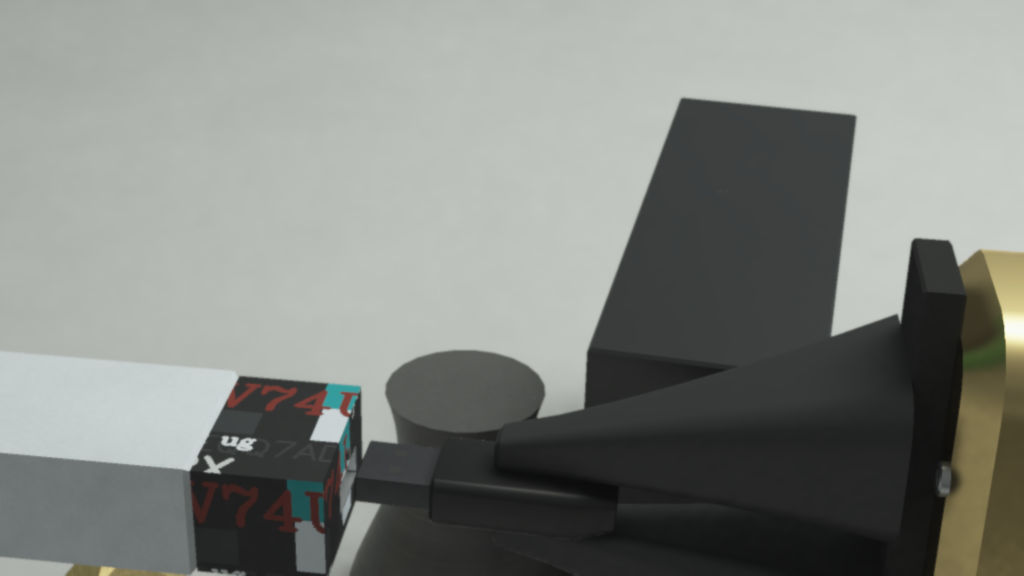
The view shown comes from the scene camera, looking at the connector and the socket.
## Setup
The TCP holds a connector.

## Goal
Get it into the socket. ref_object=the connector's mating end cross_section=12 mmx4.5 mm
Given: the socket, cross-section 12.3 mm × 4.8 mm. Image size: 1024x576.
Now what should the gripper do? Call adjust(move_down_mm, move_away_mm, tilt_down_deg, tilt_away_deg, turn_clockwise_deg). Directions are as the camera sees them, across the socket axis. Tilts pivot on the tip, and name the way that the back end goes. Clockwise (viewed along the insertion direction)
adjust(1.8, 11.1, -1, -1, -4)

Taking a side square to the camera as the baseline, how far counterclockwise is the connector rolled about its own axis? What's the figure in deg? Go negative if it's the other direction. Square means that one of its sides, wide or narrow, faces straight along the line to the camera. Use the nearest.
30.9

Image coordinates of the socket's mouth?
(348, 480)

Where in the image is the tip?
(362, 470)

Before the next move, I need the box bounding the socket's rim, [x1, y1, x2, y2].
[339, 447, 355, 513]

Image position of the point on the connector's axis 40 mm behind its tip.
(614, 499)

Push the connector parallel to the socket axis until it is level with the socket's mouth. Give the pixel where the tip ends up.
(336, 467)
